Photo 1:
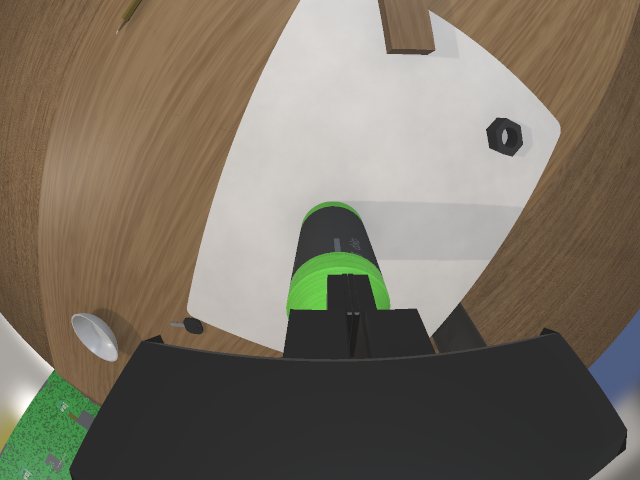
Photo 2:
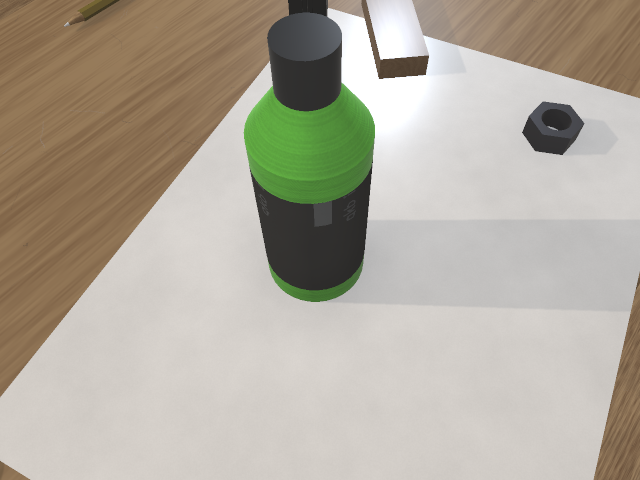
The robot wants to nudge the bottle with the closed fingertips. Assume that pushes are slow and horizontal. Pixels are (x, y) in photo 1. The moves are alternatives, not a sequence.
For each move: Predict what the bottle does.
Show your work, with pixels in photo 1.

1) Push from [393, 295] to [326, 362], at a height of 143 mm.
Center of mass: [335, 269]
The push is 143 mm up, and the edge of the base is 29 mm past the center of mass.
Tipping takes table friction over about 0.2, and most tables have more.
Answer: It starts to tip over.

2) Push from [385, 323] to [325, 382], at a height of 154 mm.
Center of mass: [335, 269]
The push is 154 mm up, and the edge of the base is 29 mm past the center of mass.
Tipping takes table friction over about 0.2, and most tables have more.
Answer: It starts to tip over.
